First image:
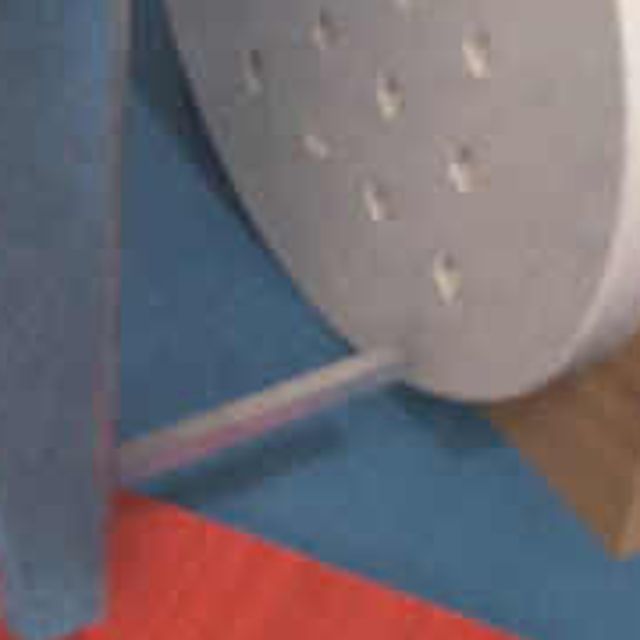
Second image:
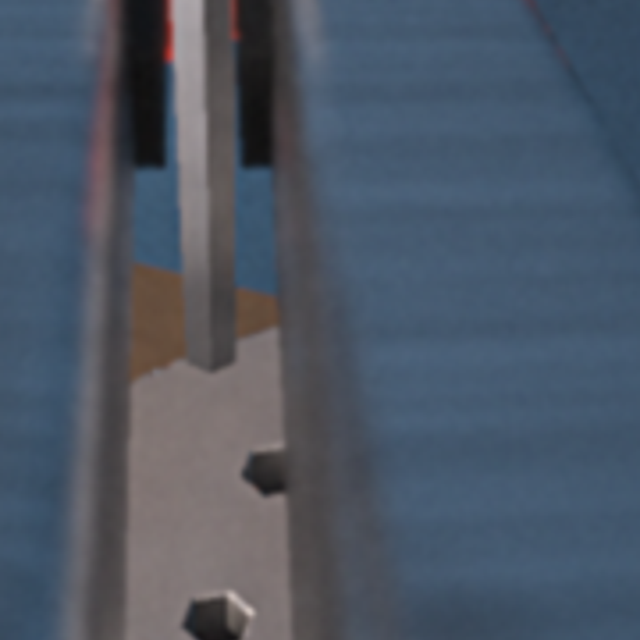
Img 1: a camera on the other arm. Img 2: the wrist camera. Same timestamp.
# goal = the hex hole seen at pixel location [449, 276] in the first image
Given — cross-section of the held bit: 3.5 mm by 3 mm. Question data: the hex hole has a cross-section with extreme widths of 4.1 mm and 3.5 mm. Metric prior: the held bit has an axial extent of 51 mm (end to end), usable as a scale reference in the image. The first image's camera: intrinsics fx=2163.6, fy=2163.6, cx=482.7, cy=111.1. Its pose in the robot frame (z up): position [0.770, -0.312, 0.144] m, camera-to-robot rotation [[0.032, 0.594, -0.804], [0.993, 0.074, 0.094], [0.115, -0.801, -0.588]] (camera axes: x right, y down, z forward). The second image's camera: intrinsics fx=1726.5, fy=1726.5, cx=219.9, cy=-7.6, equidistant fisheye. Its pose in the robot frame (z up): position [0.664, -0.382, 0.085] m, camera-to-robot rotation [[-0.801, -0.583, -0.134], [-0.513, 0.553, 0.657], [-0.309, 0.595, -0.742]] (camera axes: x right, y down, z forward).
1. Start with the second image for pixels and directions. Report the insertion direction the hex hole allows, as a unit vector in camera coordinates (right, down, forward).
[0.00, 0.78, 0.63]

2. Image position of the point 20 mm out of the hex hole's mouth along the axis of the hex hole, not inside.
(282, 260)

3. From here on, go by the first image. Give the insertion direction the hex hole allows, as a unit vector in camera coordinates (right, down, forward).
[0.82, -0.26, 0.51]

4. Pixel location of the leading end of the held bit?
(405, 357)

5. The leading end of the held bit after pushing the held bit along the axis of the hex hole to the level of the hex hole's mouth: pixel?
(478, 329)

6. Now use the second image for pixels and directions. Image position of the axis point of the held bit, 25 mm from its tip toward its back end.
(204, 49)

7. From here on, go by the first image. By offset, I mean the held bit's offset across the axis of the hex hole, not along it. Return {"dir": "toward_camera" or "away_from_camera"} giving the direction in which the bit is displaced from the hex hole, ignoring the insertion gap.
{"dir": "toward_camera"}

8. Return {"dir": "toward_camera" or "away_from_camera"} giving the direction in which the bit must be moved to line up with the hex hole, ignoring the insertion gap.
{"dir": "away_from_camera"}

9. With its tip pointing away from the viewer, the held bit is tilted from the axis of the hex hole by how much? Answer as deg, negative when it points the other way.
+0.6

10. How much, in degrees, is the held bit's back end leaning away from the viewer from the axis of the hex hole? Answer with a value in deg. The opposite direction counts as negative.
-0.6

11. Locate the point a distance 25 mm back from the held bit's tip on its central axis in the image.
(137, 459)

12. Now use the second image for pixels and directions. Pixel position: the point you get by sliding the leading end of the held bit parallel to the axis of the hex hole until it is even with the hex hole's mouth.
(211, 426)

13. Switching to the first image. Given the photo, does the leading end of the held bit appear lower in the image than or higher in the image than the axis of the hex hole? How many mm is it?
lower, 5.1 mm

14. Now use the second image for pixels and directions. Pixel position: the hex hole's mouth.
(275, 469)

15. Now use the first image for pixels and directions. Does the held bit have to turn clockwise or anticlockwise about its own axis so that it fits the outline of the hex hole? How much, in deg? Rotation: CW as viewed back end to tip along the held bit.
clockwise, 18.9 degrees

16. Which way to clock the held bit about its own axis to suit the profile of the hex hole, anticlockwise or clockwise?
clockwise

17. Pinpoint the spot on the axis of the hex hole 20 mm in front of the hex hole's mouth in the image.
(246, 350)

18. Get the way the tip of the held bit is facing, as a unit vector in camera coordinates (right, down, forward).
[0.81, -0.26, 0.52]

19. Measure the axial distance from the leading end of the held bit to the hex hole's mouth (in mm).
7.5 mm

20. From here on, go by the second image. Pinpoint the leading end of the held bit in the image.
(211, 354)

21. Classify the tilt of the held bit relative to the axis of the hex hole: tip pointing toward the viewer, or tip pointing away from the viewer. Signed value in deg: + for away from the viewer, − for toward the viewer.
+0.2

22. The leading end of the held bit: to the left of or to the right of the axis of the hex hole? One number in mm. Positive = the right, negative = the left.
-4.1

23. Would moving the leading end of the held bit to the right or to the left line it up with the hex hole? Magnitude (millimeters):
right, 4.1 mm

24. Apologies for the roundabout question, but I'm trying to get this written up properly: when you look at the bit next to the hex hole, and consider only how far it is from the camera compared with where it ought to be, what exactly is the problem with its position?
It's too far from the camera
